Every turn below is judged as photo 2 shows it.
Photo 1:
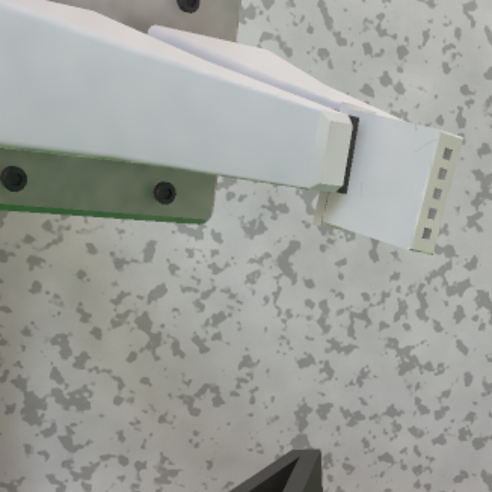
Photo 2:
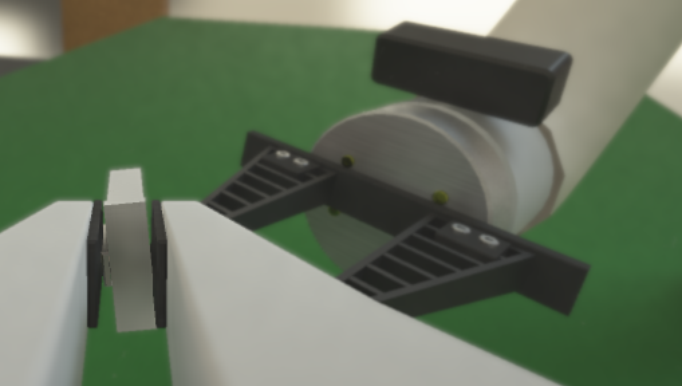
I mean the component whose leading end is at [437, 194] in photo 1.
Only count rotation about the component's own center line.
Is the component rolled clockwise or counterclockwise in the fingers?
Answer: counterclockwise

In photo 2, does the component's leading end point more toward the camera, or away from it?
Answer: away
